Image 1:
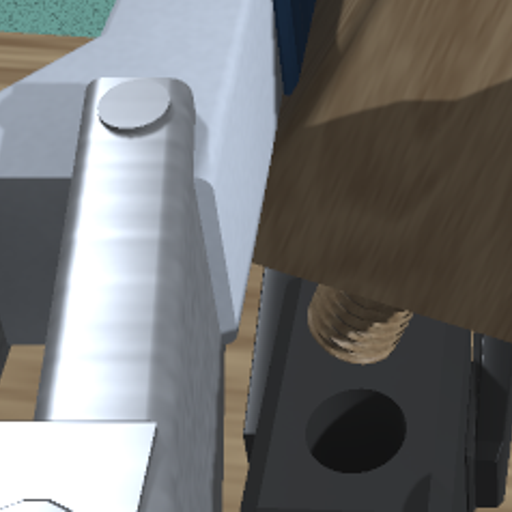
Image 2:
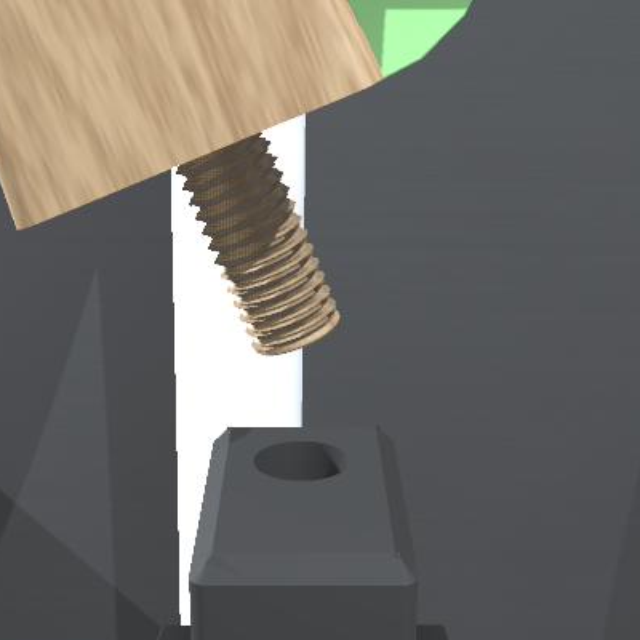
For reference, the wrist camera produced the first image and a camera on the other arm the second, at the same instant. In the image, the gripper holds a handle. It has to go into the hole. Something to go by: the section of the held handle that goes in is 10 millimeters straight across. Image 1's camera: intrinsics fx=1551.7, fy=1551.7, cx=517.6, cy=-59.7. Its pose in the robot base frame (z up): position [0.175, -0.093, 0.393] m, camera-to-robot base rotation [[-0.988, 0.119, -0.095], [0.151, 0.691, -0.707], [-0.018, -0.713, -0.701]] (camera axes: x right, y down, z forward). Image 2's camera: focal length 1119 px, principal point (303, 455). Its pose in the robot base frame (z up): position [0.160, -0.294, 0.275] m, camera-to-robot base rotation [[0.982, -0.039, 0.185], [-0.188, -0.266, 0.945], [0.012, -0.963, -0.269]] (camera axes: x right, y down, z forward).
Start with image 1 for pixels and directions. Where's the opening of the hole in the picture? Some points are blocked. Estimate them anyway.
(356, 430)
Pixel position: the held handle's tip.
(352, 325)
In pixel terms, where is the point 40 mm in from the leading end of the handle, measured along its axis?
(496, 40)
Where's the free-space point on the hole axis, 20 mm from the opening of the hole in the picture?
(343, 303)
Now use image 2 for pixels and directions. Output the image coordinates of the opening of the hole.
(301, 460)
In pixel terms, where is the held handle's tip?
(297, 334)
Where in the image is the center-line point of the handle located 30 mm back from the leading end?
(178, 53)
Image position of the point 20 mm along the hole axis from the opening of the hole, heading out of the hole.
(301, 285)
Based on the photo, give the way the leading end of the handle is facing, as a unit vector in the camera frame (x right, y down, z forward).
[0.37, 0.84, 0.40]
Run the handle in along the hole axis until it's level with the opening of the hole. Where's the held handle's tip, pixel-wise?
(298, 465)
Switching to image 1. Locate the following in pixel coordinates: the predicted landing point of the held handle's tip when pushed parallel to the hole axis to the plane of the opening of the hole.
(361, 419)
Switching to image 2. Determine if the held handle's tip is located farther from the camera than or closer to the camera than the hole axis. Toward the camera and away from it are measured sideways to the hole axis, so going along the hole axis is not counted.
closer
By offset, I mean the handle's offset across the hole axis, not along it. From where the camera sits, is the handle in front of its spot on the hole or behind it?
in front
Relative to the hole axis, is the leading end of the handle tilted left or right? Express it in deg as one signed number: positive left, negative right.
-22
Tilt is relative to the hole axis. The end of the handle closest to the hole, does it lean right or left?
It leans right.
